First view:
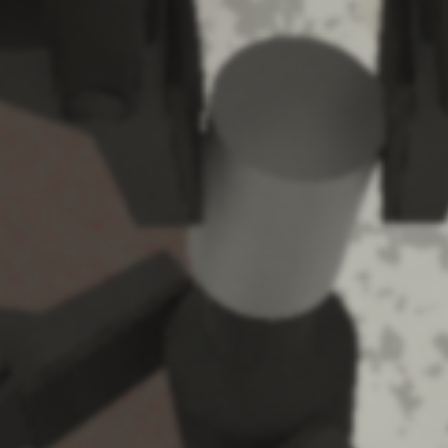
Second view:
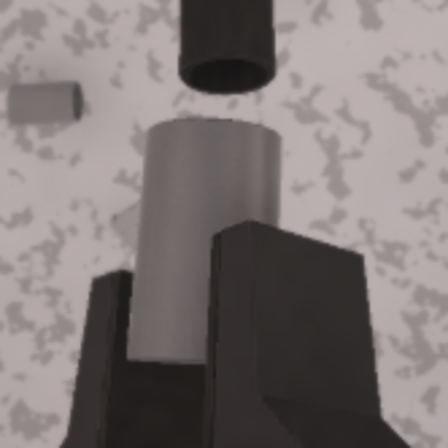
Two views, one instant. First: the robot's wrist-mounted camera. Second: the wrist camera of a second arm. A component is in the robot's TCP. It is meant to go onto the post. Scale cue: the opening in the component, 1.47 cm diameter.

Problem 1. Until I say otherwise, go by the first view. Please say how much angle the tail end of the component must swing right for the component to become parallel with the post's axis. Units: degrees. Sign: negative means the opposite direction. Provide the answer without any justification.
-8

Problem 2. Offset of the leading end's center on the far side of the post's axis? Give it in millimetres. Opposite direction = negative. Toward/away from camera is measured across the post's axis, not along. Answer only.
-1.4

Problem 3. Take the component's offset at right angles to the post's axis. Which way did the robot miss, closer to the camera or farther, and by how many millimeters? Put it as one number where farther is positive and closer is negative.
-1.4 mm

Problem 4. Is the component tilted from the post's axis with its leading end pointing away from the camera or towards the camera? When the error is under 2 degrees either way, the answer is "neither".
neither

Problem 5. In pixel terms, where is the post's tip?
[257, 274]

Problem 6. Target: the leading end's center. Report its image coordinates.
[266, 250]

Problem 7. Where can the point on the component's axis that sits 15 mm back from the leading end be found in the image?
[283, 176]

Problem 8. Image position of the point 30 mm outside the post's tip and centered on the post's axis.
[247, 129]

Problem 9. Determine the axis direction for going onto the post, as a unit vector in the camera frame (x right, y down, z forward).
[-0.04, 0.48, 0.88]

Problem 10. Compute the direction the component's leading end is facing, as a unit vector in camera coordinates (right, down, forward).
[-0.19, 0.50, 0.85]

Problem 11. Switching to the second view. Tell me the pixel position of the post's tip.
[227, 76]

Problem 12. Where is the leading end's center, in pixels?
[214, 134]

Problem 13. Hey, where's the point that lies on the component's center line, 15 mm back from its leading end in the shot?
[207, 256]

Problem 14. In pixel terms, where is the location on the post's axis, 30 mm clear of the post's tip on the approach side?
[232, 312]

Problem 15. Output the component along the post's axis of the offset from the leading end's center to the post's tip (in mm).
8.0

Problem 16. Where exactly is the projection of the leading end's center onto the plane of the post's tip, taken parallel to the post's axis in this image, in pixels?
[213, 76]

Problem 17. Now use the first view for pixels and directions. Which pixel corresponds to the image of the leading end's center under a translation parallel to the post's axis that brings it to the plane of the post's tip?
[267, 284]
